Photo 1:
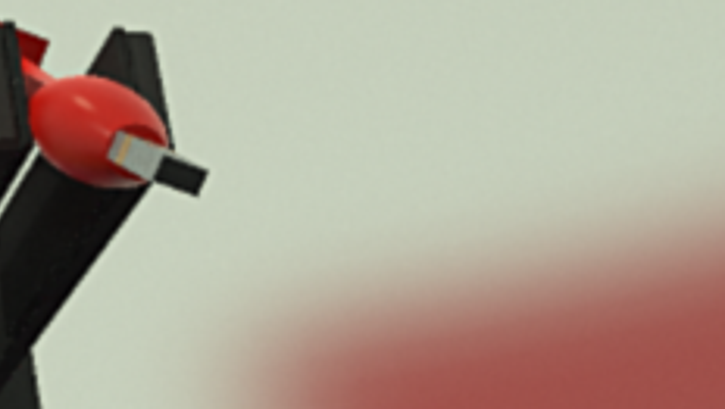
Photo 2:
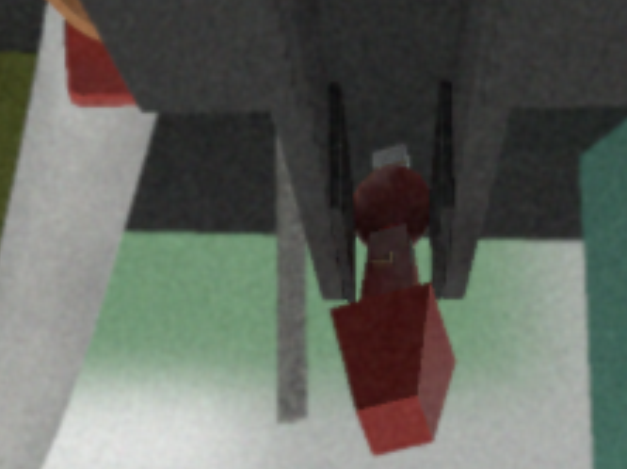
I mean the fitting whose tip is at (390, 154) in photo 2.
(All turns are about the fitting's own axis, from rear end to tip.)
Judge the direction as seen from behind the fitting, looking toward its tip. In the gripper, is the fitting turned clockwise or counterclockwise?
Counterclockwise
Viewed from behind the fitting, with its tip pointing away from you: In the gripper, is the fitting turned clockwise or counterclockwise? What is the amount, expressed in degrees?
Counterclockwise, 16°
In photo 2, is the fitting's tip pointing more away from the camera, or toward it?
Away
